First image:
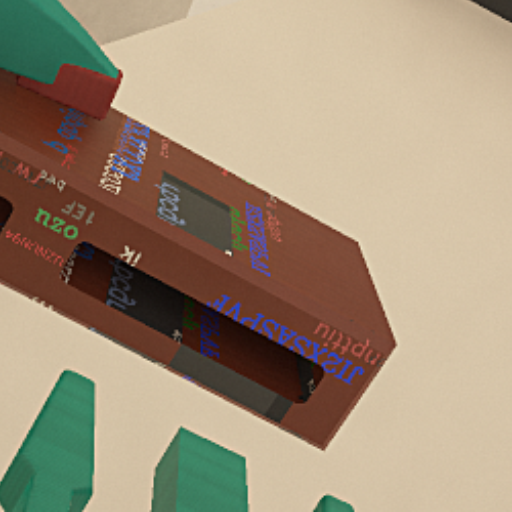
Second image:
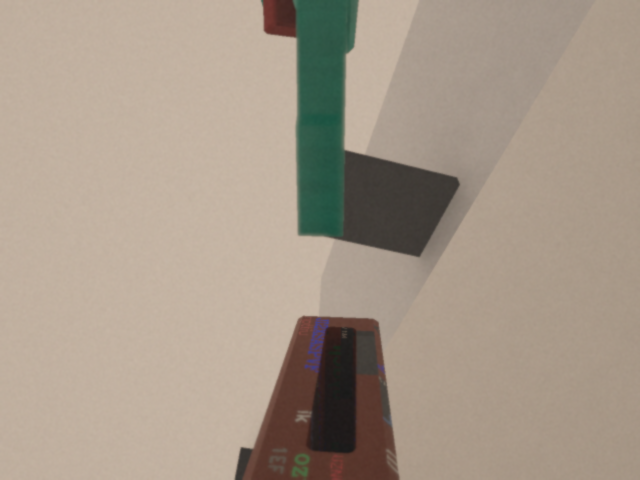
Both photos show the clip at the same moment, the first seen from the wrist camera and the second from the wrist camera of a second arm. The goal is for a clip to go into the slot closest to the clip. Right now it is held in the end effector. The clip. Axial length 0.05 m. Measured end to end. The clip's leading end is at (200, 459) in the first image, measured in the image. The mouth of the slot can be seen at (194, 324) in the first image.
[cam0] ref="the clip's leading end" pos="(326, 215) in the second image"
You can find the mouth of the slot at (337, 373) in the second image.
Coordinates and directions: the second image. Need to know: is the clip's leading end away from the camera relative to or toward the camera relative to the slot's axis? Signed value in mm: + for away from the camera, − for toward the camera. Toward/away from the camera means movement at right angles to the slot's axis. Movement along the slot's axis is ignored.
0.2
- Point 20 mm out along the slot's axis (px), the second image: (338, 260)
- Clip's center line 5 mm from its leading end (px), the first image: (199, 497)
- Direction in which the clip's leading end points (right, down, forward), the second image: [-0.01, 0.98, 0.21]

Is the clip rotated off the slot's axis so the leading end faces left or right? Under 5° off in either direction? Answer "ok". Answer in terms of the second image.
ok

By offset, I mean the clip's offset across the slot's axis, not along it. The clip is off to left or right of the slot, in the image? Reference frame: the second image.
Left
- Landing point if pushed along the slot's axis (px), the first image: (202, 312)
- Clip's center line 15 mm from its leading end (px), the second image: (326, 115)
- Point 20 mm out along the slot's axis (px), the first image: (190, 426)

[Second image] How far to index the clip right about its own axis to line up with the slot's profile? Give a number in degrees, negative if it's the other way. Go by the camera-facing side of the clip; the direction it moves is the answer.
-2

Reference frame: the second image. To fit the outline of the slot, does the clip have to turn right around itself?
No
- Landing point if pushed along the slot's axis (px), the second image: (324, 372)

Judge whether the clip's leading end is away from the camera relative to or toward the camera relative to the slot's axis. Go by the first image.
Toward
